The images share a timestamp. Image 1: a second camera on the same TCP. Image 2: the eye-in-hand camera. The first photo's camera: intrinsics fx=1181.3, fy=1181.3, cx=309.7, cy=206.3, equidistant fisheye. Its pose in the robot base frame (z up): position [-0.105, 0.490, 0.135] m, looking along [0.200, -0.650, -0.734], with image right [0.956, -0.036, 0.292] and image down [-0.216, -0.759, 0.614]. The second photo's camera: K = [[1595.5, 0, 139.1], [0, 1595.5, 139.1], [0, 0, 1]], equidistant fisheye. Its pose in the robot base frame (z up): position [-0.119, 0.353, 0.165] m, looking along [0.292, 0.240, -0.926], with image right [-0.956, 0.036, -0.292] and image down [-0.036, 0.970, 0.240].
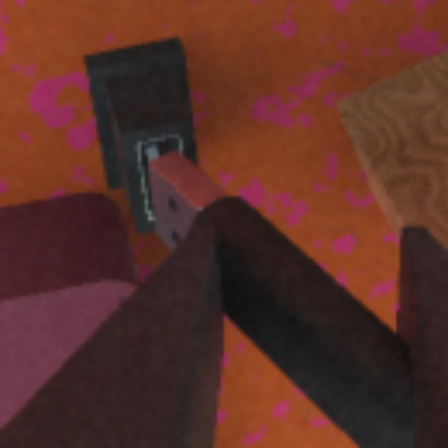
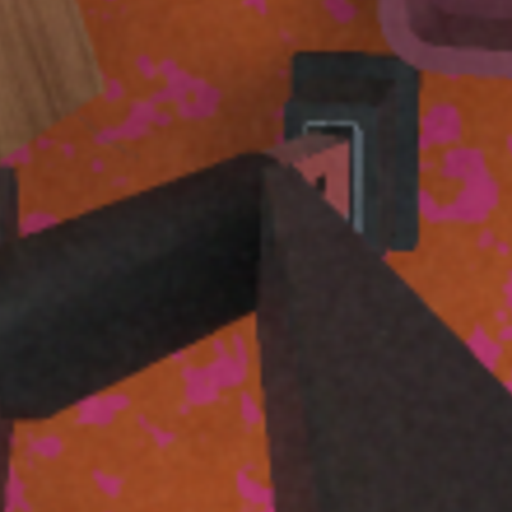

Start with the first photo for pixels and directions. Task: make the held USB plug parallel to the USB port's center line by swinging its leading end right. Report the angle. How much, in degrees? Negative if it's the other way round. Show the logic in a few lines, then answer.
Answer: Leading end at [166, 191]
30 mm back along its center line: [308, 326]
If it were straight, that would be at [222, 359]
The difference has a component of 93.0 px right
At about 9.1 px/mm, that's 93.0 / 9.1 = 10.2 mm
Its tail end leans asin(10.2 / 30) = 20° that way, so its leading end points left
Answer: +20

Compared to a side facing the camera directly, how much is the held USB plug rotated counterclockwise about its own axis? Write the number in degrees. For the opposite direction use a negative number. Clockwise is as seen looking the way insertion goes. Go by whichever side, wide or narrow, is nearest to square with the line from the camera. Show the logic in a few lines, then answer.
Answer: Across its leading end, its midline runs from [151, 198] to [180, 185]
Square to the camera, that would run from [153, 204] to [178, 179]
So it's rolled about 31° clockwise
Answer: -31
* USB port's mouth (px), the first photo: [164, 178]
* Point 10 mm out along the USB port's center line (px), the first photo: [180, 227]
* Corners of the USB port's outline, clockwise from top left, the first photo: [138, 144], [178, 135], [188, 211], [150, 220]
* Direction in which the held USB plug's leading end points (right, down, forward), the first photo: [-0.60, -0.51, 0.61]
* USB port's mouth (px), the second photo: [331, 187]
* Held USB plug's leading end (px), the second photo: [329, 195]
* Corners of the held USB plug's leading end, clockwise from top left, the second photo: [311, 131], [351, 138], [347, 258], [307, 249]
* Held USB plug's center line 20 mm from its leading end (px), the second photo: [211, 248]
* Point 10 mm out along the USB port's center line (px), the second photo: [312, 216]
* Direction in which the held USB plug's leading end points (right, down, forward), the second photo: [0.60, -0.20, 0.77]
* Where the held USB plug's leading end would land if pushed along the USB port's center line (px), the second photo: [334, 187]
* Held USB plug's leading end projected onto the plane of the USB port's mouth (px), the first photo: [161, 179]
